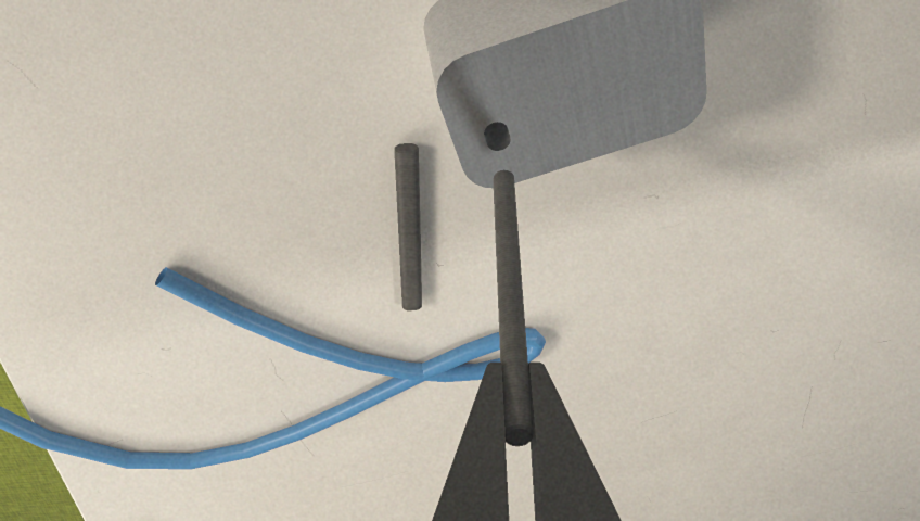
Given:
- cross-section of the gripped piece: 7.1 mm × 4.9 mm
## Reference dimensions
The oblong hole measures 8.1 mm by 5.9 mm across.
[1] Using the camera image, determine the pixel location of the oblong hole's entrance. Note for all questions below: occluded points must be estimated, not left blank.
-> (497, 136)
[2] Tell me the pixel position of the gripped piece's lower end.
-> (503, 180)
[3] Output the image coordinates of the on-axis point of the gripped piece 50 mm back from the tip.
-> (513, 358)
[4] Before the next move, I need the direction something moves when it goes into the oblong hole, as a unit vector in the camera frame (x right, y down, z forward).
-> [-0.13, -0.66, 0.74]
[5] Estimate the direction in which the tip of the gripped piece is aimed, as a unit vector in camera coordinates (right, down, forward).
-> [0.00, -0.73, 0.68]
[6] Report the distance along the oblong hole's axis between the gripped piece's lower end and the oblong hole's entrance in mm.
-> 9 mm
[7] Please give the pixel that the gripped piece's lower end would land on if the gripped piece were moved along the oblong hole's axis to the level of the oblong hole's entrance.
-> (497, 159)
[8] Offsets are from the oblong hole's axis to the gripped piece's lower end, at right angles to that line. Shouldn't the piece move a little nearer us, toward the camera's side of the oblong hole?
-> Yes
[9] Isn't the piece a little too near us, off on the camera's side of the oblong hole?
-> No
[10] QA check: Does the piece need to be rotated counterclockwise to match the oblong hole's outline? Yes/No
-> Yes
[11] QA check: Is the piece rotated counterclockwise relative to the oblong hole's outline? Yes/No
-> No
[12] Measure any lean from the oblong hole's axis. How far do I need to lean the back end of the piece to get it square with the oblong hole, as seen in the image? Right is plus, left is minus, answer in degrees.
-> 9°
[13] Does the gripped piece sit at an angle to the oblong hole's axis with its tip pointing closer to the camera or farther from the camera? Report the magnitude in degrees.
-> Closer, 3°
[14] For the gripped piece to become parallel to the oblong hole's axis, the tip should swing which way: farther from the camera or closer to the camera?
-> Farther
